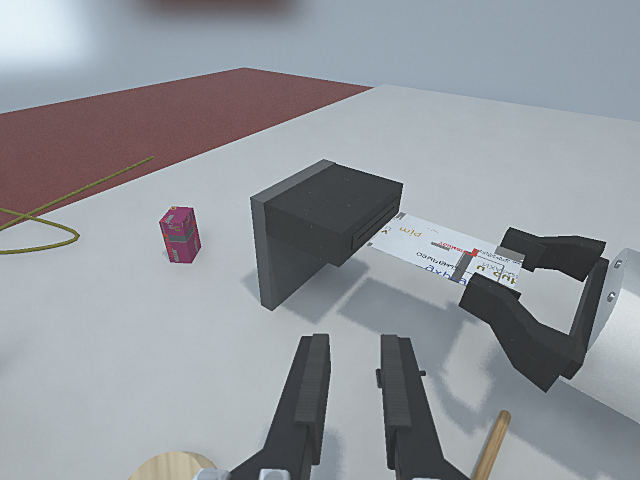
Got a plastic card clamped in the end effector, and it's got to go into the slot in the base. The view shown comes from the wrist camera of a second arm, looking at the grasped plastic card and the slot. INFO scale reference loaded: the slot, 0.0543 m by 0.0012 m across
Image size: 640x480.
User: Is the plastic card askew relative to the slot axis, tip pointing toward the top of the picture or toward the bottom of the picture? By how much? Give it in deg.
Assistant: 1 degree up
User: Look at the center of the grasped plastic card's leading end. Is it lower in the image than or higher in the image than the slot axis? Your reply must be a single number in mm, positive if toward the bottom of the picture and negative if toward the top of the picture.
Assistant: 2.0
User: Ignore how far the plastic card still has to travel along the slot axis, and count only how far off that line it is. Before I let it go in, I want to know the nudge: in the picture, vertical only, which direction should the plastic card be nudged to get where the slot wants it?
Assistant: Up
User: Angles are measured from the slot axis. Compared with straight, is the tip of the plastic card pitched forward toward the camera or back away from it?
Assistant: The tip is pitched forward toward the camera.
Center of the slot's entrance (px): x=377, y=221
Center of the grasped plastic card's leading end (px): x=384, y=227
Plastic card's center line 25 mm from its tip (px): x=419, y=240
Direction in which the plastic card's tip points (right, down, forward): [-0.83, -0.36, 0.43]
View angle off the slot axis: 69 degrees
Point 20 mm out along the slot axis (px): x=403, y=231
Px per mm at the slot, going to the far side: 0.5
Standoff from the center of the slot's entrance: 6.1 mm
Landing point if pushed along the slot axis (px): x=377, y=224
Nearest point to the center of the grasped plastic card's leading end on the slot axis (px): x=385, y=224
